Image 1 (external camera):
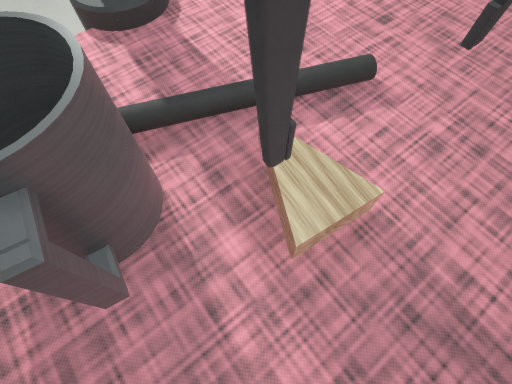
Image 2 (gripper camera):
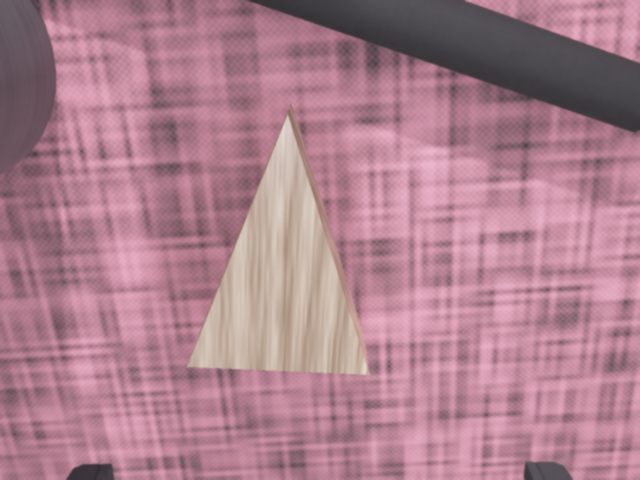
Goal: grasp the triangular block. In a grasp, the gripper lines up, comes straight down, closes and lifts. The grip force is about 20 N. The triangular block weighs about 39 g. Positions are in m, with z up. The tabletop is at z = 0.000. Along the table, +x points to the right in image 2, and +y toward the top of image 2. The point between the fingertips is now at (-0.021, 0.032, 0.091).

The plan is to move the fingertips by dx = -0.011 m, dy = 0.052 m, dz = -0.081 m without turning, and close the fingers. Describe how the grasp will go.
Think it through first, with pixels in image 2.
Open fingertips: (137, 158) and (427, 157)
Their height above the table: 0.010 m
Way in: clear.
The fingers overlap it by 0.016 m from their tips.
Width at the pads: 0.012 m
Once gripped, the pads press on it about 20° from head-on.
Weight: about 39 g
Center of mass: (283, 277), 0.040 m horizontally from the middle of where it's gripped
The pads can hold that.
Answer: It's held firmly, and lifts cleanly.

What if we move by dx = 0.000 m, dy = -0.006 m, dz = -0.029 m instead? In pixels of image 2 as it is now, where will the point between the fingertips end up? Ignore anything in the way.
(318, 410)

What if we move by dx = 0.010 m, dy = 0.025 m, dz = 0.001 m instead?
(366, 378)
